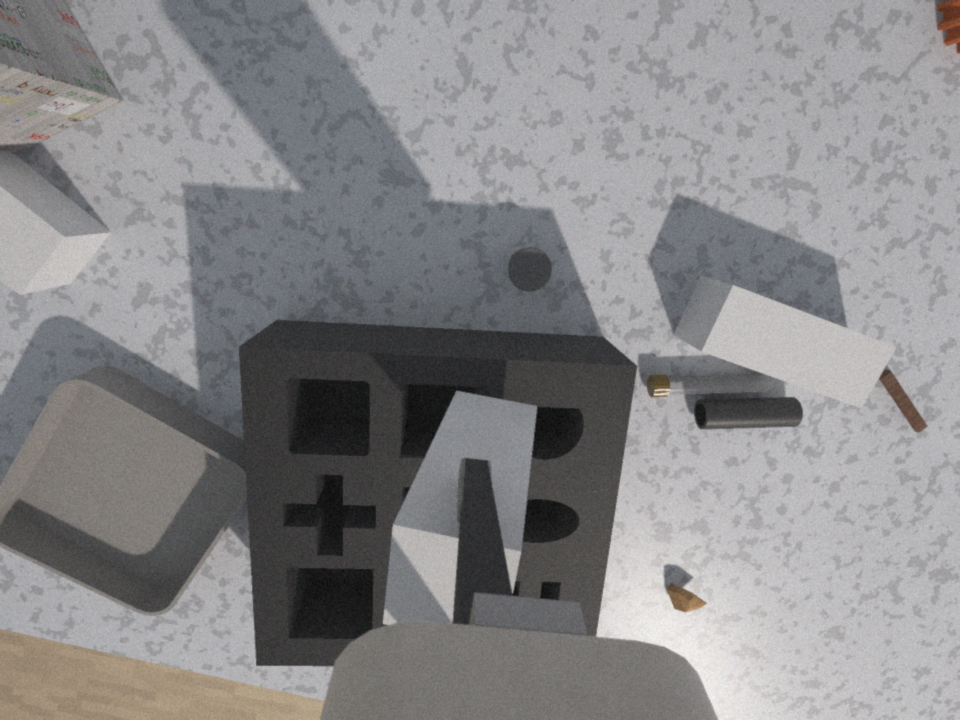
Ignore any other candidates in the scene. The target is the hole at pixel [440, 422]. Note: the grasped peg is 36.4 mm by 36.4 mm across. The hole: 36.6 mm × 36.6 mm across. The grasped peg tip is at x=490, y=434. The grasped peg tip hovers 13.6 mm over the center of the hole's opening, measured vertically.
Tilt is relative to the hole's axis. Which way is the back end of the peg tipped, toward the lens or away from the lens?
Away from the lens

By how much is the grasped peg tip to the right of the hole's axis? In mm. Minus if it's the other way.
23.0

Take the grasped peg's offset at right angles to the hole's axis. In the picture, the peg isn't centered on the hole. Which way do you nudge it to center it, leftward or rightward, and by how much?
Leftward, 23.0 mm

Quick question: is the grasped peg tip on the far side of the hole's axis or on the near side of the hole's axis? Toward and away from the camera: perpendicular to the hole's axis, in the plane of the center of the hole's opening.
Far side

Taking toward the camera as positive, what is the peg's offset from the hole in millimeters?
-2.5 mm

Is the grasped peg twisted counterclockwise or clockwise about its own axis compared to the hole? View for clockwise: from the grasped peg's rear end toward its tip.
Clockwise

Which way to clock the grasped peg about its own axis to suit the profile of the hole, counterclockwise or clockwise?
Counterclockwise

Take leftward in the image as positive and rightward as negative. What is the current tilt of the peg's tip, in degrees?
-11.8°

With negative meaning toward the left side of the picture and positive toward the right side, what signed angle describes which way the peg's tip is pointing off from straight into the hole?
+11.8°

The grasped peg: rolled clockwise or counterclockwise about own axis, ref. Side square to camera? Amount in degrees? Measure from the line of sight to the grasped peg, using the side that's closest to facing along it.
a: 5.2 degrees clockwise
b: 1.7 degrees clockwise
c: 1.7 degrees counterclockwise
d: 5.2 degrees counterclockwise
d

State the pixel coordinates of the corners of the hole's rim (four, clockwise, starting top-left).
x=402, y=384, x=480, y=387, x=475, y=458, x=400, y=456

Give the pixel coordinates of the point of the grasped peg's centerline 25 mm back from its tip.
x=483, y=461

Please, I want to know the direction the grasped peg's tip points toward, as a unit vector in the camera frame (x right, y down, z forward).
[0.14, -0.33, 0.93]

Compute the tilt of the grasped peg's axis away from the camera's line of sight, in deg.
27.8

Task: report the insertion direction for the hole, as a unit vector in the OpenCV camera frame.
[-0.06, -0.28, 0.96]

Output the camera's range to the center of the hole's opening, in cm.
26.6 cm

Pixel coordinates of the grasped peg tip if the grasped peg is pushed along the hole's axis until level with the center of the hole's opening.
x=488, y=422

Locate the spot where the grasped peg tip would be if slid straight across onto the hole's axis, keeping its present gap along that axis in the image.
x=439, y=434
